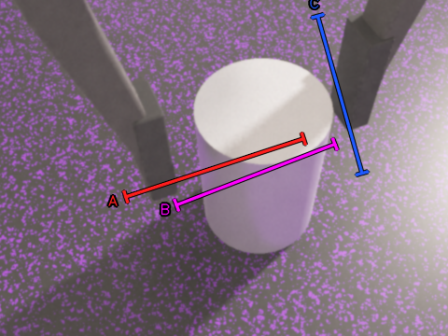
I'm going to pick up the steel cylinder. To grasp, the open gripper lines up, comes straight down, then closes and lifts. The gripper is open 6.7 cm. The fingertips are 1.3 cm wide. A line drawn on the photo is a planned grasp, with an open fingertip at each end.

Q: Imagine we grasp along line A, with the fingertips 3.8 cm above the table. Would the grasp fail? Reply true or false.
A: true
